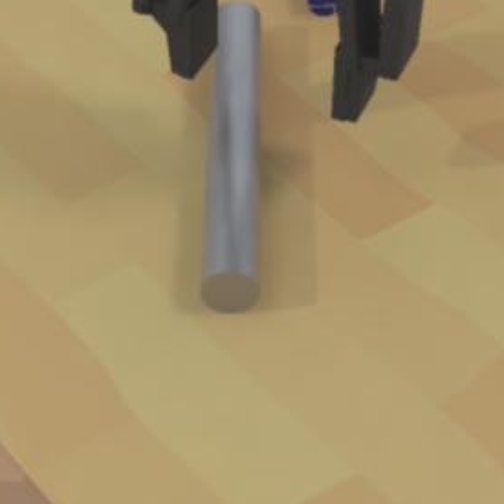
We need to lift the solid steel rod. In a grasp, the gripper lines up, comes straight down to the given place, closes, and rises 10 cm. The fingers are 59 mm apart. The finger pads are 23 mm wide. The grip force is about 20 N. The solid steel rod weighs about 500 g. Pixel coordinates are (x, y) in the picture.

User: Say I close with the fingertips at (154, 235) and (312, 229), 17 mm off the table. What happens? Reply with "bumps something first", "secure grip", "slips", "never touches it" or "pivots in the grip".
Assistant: slips
